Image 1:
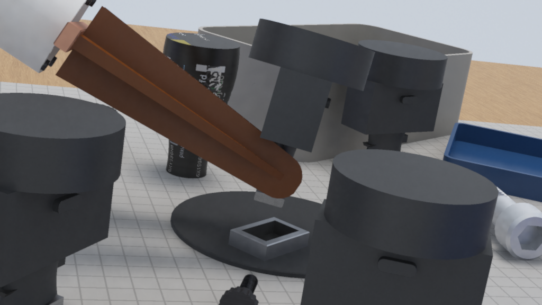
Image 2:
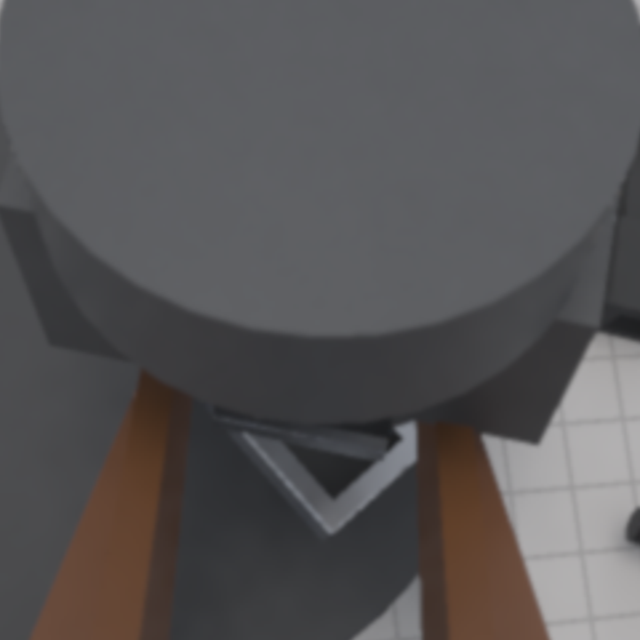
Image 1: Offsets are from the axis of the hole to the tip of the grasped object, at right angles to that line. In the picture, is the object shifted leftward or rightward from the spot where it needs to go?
It's shifted leftward.
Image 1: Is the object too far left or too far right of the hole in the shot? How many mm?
Left, 3.0 mm
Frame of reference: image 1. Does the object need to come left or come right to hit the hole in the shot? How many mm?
Right, 3.0 mm
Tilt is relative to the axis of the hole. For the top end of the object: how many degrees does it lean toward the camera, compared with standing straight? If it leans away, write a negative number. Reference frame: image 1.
-10.6°
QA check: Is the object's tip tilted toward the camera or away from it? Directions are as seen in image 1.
The tip is tilted 10.6° toward the camera.
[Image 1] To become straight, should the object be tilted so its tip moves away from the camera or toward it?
It should be tilted so its tip moves away from the camera.
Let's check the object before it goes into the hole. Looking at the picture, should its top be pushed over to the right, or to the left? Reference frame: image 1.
Left
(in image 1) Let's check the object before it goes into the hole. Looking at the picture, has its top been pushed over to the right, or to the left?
Right
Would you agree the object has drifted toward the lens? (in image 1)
No
